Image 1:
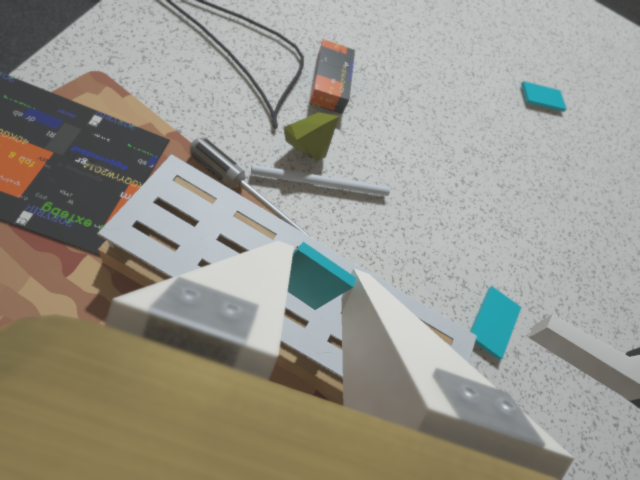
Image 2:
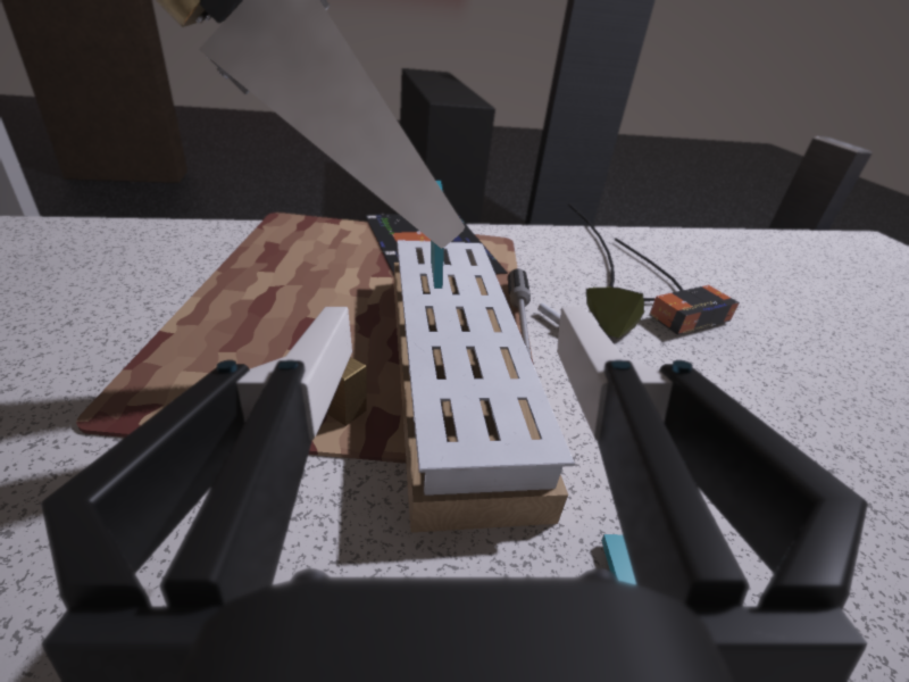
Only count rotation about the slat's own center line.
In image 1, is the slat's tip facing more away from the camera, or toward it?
away
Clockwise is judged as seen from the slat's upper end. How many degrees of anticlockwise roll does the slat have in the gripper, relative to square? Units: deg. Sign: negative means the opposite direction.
-12
